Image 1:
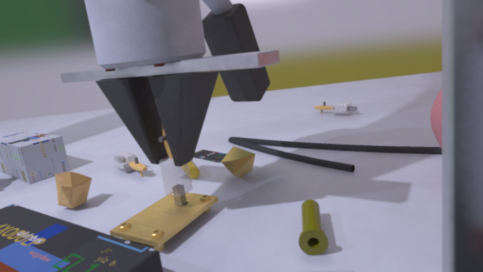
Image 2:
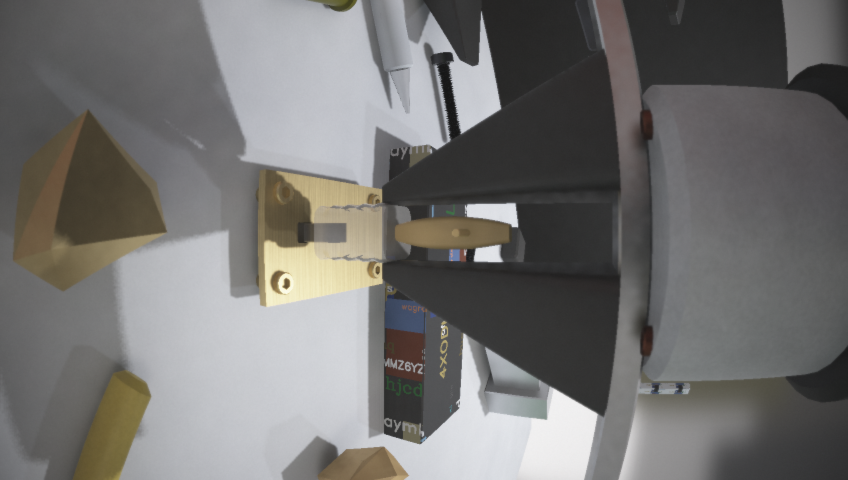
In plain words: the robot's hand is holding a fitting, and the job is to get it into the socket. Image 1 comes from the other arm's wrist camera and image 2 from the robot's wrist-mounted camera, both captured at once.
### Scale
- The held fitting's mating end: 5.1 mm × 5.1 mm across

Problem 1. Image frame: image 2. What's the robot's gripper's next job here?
Shift the fitting 1.4 mm closer to the camera. Then push it straight in.
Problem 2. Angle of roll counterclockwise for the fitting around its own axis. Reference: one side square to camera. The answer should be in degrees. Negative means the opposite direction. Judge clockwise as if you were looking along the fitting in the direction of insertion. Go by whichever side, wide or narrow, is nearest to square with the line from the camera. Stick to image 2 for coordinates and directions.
0
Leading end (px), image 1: (180, 203)
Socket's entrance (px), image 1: (182, 203)
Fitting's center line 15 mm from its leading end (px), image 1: (176, 179)
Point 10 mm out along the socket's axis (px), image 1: (180, 187)
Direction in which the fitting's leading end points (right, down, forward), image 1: [0.11, 0.96, 0.25]
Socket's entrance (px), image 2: (304, 232)
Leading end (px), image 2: (310, 232)
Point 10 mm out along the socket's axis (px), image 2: (331, 232)
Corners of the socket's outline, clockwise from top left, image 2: (297, 222), (311, 222), (311, 242), (297, 243)
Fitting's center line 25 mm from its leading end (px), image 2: (385, 232)
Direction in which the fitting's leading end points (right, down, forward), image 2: [-0.89, 0.00, 0.46]
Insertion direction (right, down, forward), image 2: [-0.89, 0.00, 0.46]
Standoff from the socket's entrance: 0.7 mm
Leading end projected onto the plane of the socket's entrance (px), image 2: (308, 232)
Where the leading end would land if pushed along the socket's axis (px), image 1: (181, 204)
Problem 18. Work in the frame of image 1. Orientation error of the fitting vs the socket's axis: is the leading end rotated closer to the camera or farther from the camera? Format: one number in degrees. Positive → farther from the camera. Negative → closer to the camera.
0
